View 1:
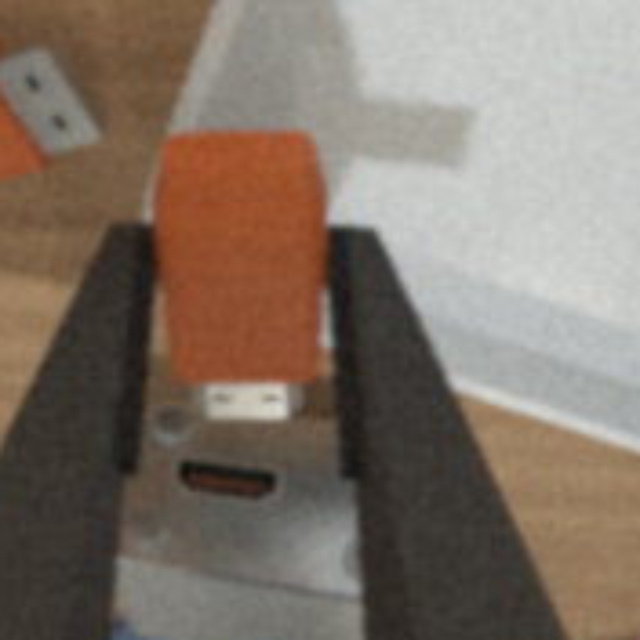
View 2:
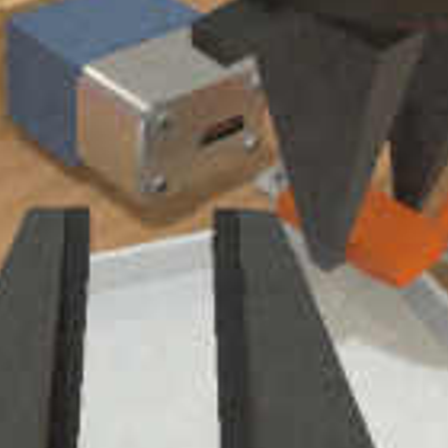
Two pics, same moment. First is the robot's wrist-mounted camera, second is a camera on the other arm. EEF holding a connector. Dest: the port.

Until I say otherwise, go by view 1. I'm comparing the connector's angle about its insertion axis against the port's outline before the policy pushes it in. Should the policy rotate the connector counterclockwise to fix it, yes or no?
No.
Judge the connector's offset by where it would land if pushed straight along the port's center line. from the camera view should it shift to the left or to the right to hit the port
to the left
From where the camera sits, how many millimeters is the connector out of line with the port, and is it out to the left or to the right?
3 mm, to the right
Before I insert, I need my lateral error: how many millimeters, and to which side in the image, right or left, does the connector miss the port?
3 mm, right
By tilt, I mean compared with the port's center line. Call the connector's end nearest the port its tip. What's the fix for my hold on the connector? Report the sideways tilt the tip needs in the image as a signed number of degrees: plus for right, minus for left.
-2°
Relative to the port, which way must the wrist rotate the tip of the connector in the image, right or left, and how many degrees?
Left, 2 degrees
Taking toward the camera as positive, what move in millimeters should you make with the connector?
-1 mm
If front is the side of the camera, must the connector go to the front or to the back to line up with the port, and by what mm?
To the back, 1 mm.
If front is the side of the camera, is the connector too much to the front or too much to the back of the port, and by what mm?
Too much to the front, 1 mm.
